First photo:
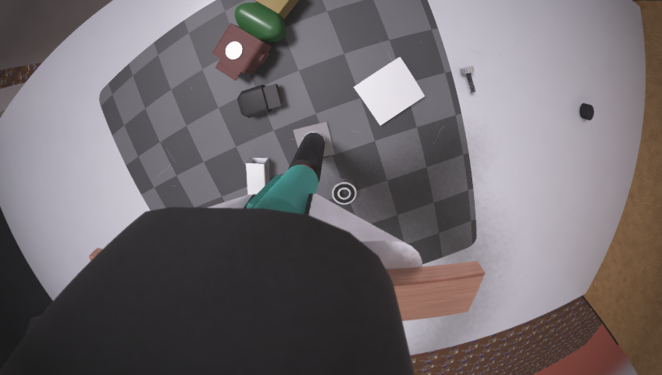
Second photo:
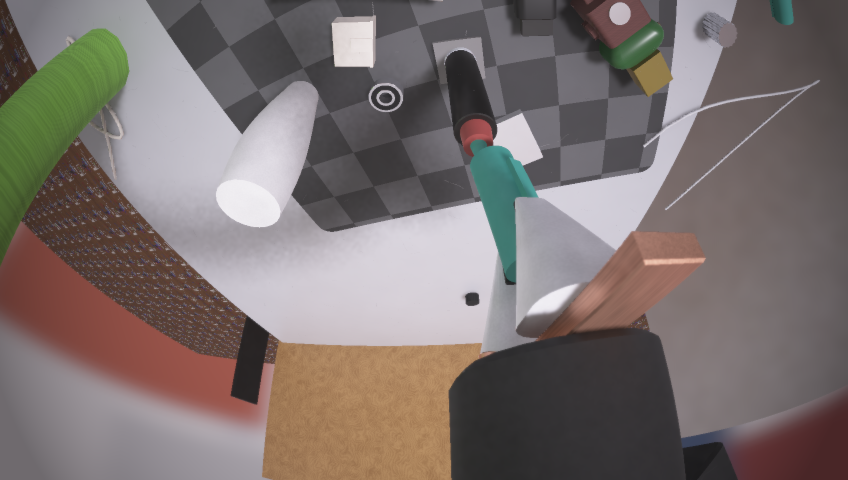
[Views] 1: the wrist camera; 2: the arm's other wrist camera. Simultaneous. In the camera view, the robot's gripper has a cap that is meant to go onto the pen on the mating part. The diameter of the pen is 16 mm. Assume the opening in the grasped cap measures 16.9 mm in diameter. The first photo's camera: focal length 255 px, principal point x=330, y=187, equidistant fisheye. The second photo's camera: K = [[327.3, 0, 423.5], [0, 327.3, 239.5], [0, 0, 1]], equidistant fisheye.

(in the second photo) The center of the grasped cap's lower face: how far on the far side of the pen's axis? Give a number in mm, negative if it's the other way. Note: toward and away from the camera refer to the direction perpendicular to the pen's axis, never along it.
2.7
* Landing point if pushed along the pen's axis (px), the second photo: x=490, y=158
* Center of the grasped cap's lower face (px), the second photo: x=491, y=162
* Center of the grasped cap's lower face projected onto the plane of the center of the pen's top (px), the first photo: x=301, y=180
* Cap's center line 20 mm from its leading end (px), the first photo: x=294, y=193
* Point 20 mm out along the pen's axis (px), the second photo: x=486, y=187
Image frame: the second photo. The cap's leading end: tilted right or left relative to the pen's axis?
Left
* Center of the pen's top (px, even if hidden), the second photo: x=480, y=156
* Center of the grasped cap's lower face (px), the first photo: x=300, y=182
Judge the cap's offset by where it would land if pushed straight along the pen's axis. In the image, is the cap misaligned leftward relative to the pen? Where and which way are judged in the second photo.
No
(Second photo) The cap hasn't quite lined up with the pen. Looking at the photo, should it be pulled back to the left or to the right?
It should be pulled back to the left.
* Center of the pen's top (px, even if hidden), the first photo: x=299, y=188
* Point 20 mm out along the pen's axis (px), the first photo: x=294, y=204
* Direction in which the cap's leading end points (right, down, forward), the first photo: [0.05, -0.29, 0.96]
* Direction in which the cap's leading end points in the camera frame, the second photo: [-0.13, -0.79, 0.61]
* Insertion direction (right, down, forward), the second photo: [0.00, -0.81, 0.59]
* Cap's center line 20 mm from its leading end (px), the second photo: x=504, y=193
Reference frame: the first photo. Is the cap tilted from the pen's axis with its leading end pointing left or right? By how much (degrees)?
4° right
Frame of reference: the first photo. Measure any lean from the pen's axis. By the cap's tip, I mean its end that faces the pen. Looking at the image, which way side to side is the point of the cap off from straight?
Right
